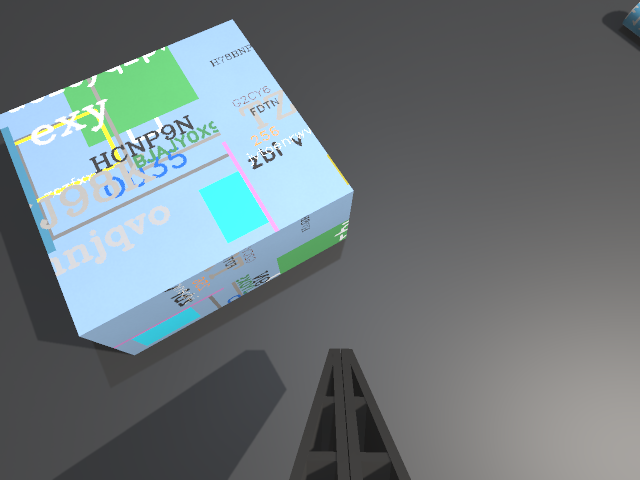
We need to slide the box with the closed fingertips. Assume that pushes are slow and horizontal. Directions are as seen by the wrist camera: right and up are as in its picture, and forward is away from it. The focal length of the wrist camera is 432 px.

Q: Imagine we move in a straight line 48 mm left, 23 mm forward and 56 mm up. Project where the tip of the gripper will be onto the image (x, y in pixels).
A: (196, 185)

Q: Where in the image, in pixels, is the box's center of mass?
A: (185, 182)

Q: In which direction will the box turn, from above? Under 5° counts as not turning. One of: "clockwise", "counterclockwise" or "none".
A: none
